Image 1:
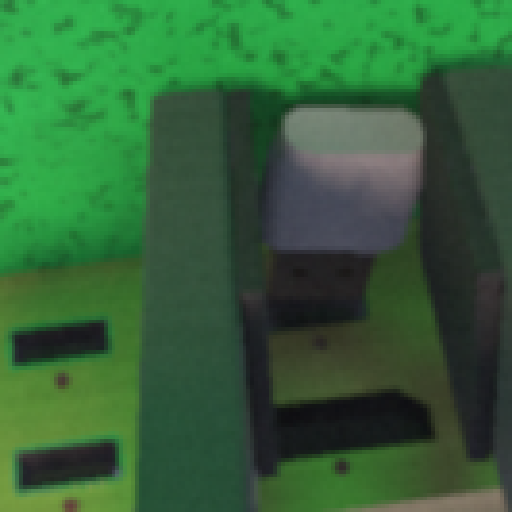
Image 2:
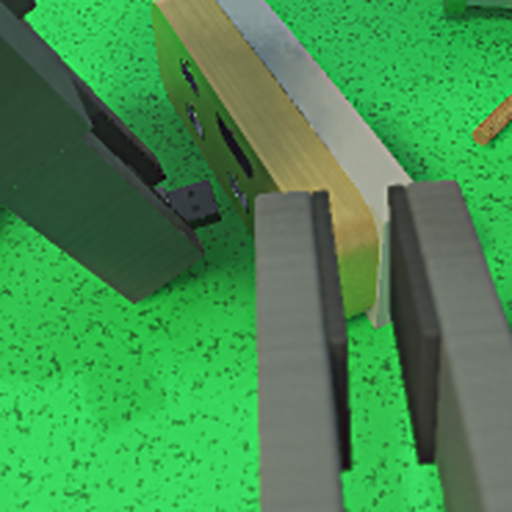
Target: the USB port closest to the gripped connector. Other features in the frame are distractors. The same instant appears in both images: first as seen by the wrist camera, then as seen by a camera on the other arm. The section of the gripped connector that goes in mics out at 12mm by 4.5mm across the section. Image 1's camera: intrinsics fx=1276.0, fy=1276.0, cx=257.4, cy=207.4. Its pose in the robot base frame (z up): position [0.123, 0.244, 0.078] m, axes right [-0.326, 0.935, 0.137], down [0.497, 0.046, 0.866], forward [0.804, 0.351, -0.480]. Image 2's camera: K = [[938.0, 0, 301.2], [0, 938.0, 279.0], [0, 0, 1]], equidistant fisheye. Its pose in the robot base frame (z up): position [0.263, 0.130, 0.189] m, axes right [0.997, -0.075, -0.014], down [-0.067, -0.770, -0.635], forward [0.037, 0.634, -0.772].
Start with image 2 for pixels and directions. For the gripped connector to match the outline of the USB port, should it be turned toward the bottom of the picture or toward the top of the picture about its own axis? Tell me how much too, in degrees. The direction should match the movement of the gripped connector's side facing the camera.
4 degrees up
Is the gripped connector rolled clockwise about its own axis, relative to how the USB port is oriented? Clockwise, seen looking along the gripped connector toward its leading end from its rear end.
yes
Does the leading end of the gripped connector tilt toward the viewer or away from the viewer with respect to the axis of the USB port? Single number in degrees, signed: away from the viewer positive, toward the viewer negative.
-12
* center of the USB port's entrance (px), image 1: (313, 306)
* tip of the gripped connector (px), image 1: (313, 284)
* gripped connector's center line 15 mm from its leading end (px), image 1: (333, 211)
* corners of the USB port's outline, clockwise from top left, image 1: (262, 295), (358, 282), (365, 316), (268, 330)
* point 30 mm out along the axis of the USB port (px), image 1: (313, 190)
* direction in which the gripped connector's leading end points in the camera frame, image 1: [-0.11, 0.60, 0.80]
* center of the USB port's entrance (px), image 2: (238, 191)
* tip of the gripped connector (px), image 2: (215, 199)
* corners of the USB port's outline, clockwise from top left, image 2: (228, 170), (247, 200), (248, 213), (230, 183)
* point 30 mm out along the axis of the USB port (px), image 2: (133, 229)
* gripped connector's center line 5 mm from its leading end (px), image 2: (197, 205)
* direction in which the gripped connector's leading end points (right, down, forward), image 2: [0.95, -0.30, 0.07]
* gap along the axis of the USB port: 6.6 mm
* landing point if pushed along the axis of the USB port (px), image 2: (238, 191)
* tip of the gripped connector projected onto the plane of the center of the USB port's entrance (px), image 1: (313, 306)
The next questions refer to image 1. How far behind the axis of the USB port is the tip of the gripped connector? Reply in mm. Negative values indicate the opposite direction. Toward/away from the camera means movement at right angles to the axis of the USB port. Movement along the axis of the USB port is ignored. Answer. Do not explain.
0.0
